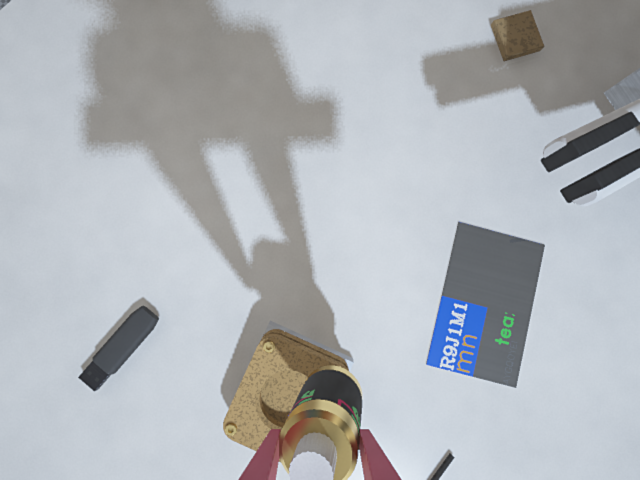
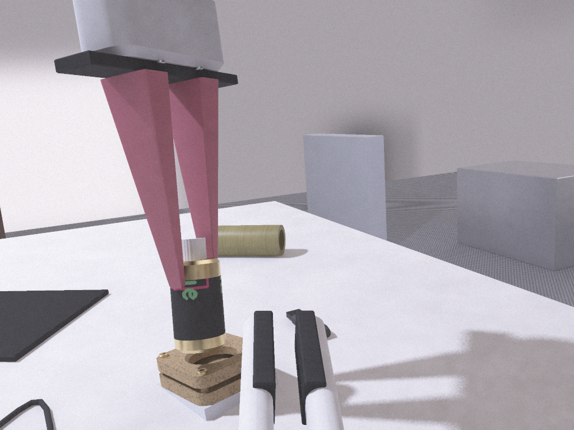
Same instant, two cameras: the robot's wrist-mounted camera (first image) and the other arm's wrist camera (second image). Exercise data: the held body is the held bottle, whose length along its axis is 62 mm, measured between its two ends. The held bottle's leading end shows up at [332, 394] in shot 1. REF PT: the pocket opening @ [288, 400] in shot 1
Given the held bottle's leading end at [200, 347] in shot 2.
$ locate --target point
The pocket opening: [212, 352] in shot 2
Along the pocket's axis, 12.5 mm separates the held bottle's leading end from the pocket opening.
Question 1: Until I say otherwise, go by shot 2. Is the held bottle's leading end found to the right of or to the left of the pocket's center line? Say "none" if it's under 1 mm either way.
Left

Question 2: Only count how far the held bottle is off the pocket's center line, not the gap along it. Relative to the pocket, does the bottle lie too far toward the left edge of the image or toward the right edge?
It lies too far toward the left edge.

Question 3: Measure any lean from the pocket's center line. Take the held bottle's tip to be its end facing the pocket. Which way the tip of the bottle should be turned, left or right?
It should be turned to the right.

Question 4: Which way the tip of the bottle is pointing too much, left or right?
It points too much to the left.

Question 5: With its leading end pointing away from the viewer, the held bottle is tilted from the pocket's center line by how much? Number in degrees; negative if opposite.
-7

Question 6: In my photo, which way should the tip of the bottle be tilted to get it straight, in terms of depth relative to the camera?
Away from the camera

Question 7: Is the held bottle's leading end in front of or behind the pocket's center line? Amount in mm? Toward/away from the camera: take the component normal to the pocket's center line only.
In front, 23.0 mm

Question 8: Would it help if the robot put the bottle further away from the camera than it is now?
Yes
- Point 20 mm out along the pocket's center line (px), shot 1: [284, 420]
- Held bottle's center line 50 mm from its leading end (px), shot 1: [316, 453]
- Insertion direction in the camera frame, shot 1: [0.00, -0.02, 1.00]
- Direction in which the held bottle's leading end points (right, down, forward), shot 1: [0.14, -0.01, 0.99]
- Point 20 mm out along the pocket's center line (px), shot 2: [207, 321]
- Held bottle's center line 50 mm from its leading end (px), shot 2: [194, 259]
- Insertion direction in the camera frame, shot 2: [0.14, 0.98, 0.11]
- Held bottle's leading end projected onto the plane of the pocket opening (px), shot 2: [204, 368]
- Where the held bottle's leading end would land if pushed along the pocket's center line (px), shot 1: [331, 383]

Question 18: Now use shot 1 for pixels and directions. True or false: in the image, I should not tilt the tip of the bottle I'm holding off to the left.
False

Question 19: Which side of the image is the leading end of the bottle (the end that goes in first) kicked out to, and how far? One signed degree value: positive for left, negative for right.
-8°
